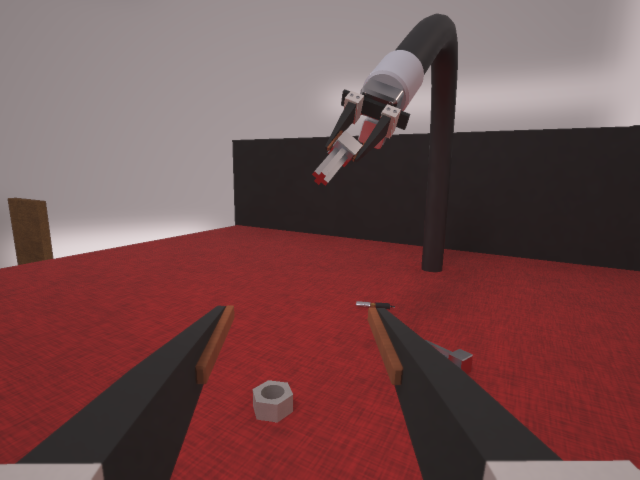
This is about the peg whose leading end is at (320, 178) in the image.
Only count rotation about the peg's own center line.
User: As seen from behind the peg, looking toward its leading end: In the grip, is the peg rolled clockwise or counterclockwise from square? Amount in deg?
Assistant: 23° counterclockwise
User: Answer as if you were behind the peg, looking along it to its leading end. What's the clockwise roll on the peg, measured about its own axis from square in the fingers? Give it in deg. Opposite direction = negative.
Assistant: -23
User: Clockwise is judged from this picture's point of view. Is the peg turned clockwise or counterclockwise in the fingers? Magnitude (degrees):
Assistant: 23° clockwise
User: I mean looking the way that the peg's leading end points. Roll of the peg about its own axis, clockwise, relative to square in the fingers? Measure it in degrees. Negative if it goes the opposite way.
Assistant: -23
